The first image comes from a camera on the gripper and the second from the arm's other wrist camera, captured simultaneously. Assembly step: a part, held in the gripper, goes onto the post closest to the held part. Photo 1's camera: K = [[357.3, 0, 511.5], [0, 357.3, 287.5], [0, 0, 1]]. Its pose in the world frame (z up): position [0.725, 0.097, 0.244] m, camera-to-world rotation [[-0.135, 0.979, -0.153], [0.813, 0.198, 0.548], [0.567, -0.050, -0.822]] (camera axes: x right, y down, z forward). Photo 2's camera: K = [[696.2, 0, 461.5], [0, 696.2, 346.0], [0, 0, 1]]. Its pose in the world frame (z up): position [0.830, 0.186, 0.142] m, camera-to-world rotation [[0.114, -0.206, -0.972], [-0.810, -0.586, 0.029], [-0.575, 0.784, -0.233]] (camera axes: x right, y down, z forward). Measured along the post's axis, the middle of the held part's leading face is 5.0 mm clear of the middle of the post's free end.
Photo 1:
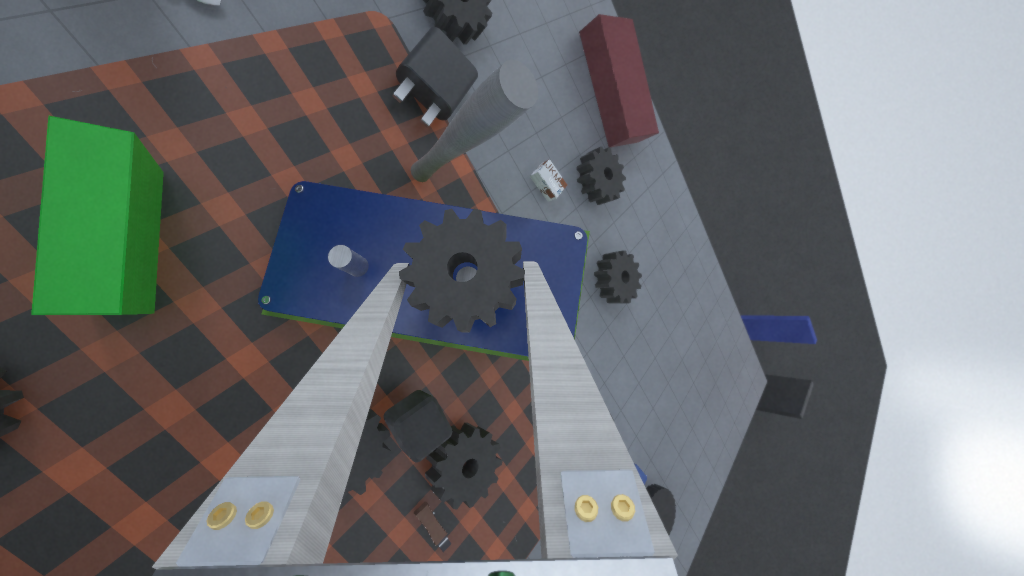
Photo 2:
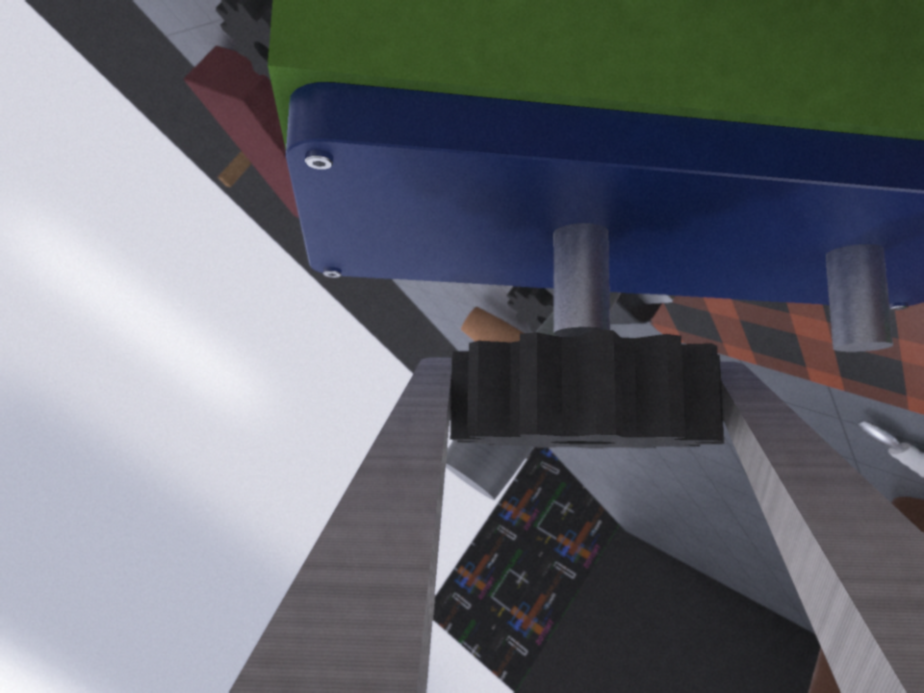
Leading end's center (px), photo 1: [466, 275]
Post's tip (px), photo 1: [467, 278]
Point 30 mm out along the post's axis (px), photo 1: [459, 262]
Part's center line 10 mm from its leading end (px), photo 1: [464, 270]
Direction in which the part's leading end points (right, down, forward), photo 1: [-0.01, 0.18, 0.98]
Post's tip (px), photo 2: [582, 332]
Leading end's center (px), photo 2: [582, 357]
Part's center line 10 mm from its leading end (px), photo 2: [582, 406]
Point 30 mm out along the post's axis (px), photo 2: [584, 484]
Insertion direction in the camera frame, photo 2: [0.02, -0.98, 0.19]
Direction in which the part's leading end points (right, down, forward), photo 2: [0.02, -0.98, 0.18]
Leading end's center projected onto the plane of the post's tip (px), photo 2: [581, 332]
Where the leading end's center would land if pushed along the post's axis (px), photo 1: [468, 277]
